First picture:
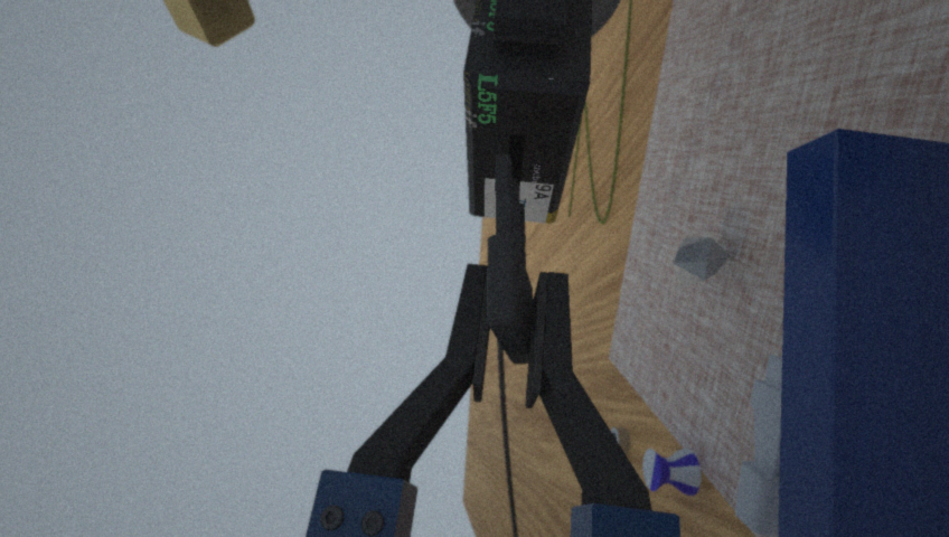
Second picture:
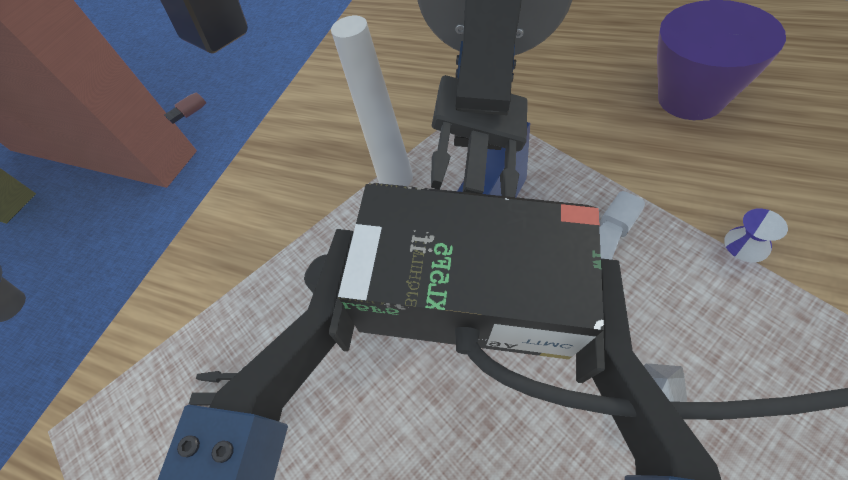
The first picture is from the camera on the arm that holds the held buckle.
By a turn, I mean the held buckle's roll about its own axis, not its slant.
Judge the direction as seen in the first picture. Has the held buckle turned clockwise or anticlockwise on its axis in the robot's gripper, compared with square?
anticlockwise

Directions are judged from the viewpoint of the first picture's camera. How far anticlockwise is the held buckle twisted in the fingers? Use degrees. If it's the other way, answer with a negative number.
13

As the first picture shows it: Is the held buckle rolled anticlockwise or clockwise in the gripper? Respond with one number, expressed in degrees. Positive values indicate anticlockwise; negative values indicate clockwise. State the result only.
13

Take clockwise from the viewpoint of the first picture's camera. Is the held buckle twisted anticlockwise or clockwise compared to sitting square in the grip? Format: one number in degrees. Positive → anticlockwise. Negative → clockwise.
13
